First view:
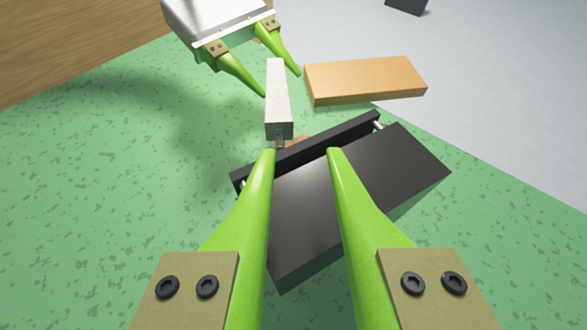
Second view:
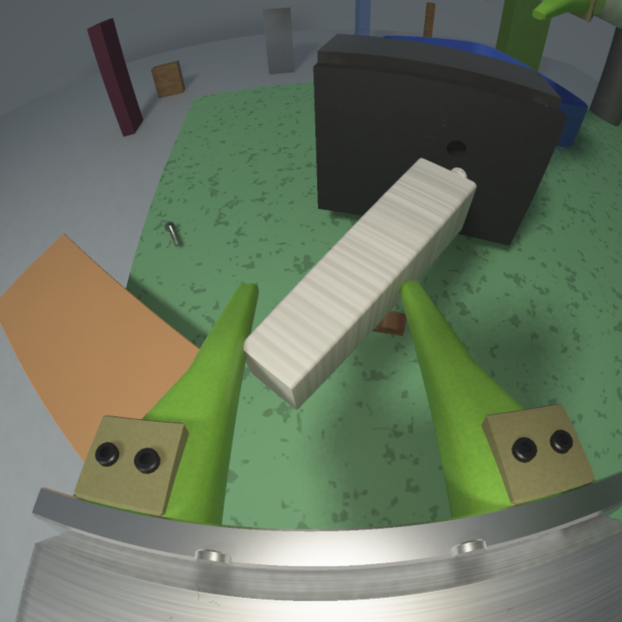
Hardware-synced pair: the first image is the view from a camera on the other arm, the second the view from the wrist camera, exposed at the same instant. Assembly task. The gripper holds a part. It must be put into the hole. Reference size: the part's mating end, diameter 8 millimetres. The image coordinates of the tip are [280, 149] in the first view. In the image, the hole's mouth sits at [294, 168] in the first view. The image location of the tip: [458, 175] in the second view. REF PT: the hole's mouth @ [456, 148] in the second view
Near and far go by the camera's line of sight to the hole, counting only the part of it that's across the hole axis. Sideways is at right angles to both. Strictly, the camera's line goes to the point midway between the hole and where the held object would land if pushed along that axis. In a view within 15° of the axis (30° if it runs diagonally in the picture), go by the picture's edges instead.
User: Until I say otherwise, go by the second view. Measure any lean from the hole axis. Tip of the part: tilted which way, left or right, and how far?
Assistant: 24° to the right

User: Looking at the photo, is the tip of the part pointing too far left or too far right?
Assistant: It's pointing too far right.

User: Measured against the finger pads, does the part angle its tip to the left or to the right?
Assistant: Right
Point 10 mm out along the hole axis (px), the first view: [287, 159]
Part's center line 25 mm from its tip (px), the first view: [279, 126]
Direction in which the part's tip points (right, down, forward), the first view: [0.08, 0.84, -0.54]
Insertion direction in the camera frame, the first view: [0.50, 0.74, -0.46]
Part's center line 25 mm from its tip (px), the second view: [434, 202]
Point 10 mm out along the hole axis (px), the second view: [457, 159]
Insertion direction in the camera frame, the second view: [0.24, -0.81, 0.54]
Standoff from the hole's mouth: 23 mm
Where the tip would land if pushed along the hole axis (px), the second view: [455, 150]
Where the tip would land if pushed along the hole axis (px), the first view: [294, 169]

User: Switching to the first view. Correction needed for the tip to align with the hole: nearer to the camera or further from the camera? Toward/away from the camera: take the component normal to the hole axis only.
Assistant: Nearer
